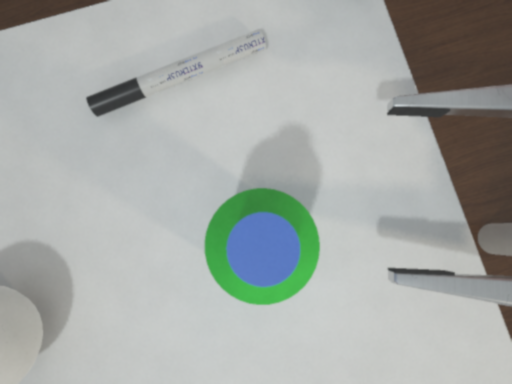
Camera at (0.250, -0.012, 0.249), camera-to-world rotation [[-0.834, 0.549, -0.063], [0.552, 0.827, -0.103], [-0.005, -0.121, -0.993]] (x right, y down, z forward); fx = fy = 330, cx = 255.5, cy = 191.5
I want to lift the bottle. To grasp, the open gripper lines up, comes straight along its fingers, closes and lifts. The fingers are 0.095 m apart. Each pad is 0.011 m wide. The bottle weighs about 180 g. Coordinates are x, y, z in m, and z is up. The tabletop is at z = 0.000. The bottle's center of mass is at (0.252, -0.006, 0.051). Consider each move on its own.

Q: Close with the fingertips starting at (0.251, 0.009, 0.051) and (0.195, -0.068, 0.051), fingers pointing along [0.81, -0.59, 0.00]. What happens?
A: A finger hits the bottle on the way in.

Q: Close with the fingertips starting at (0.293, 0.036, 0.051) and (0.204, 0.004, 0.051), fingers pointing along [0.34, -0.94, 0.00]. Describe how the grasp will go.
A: It slips out as the fingers close.

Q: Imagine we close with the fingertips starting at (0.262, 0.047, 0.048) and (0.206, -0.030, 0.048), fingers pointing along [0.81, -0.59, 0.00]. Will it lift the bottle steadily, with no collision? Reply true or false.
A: false

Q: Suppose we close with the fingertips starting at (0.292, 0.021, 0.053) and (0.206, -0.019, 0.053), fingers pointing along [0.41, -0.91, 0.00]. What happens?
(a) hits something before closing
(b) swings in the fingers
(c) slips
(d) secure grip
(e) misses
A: d

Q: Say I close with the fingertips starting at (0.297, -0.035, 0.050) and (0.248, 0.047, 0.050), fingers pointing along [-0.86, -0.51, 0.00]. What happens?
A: It slips out as the fingers close.

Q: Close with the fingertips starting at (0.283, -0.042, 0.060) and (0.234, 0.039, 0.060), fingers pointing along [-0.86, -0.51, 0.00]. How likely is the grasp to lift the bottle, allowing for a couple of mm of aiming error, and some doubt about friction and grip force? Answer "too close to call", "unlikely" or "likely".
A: likely

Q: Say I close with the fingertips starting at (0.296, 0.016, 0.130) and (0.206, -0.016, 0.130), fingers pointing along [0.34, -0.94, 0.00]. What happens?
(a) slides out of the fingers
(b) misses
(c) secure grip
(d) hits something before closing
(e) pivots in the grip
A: b

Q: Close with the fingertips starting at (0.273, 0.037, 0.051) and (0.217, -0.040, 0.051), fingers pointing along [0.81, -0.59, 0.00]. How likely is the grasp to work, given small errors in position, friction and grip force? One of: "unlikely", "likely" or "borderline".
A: likely

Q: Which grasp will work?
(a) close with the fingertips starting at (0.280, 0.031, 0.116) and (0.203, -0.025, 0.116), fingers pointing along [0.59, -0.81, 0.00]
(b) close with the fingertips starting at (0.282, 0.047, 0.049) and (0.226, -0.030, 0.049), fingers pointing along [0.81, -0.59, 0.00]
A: (b)
